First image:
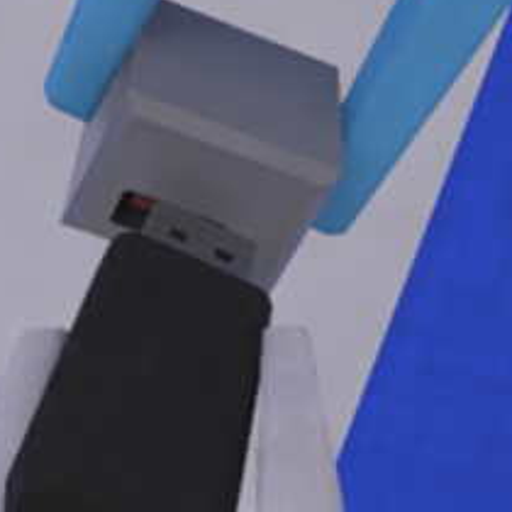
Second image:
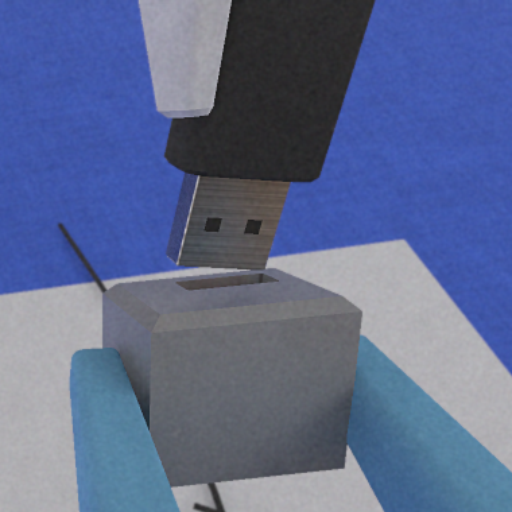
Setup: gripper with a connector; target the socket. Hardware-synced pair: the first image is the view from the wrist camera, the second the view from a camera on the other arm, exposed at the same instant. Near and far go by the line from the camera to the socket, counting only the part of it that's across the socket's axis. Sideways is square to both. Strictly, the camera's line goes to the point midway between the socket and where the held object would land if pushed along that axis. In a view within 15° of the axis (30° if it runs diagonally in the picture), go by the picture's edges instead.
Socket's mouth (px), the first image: (168, 223)
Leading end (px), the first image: (200, 236)
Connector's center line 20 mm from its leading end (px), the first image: (168, 339)
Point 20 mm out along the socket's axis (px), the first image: (151, 355)
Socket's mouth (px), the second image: (226, 281)
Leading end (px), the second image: (214, 263)
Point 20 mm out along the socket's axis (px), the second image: (234, 127)
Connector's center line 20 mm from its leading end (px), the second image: (256, 103)
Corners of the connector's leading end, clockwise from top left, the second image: (164, 255), (250, 259), (265, 271), (176, 266)
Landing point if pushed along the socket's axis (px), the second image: (213, 288)
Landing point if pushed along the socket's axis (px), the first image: (202, 216)
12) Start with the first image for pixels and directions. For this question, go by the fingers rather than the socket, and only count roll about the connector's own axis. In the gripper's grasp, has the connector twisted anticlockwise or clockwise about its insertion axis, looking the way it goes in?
Clockwise
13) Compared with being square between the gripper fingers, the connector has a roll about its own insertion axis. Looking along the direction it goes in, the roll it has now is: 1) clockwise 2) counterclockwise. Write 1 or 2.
1
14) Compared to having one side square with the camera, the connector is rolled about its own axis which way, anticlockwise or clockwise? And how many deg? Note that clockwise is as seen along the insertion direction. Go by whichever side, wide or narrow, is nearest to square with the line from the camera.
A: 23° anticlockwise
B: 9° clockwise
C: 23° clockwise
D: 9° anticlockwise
B
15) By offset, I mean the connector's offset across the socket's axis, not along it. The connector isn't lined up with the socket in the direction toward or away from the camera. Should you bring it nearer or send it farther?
Farther
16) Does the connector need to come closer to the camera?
No.
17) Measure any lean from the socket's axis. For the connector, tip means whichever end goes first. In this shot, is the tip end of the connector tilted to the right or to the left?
It's tilted to the right.
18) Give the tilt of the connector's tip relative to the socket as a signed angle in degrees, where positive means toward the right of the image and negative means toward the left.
+6°
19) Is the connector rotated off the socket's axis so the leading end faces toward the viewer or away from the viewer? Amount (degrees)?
11° away
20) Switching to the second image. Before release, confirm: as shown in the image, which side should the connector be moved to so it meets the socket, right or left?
Right
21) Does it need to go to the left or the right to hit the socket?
right
